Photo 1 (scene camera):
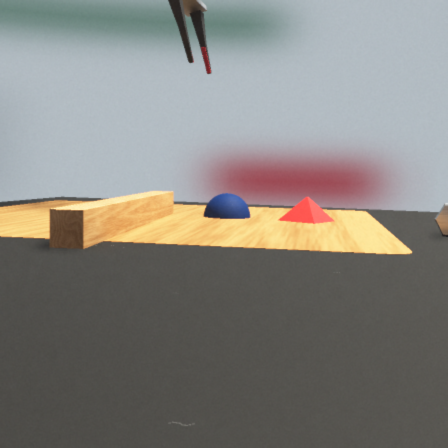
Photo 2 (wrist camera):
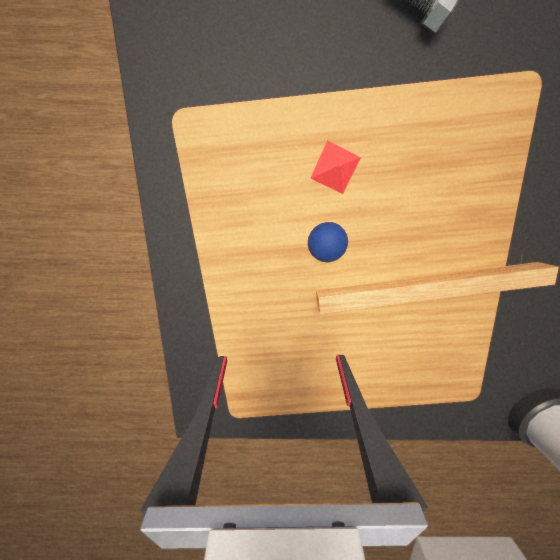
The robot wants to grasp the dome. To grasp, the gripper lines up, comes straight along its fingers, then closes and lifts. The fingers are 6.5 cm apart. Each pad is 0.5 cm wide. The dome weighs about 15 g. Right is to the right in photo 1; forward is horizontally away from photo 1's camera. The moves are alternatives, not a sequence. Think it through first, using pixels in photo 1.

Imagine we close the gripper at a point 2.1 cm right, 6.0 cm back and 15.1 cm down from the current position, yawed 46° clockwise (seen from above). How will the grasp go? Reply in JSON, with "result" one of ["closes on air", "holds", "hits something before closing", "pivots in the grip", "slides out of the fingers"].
Open fingertips: (187, 218) and (245, 216)
Their height above the table: -0.1 cm
Way in: a finger hits the table at (185, 217).
Answer: {"result": "hits something before closing"}

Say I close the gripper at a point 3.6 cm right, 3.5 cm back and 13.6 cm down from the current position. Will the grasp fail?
Open fingertips: (225, 202) and (239, 199)
Their height above the table: 1.4 cm
Way in: a finger hits the dome at (221, 195).
Answer: Yes
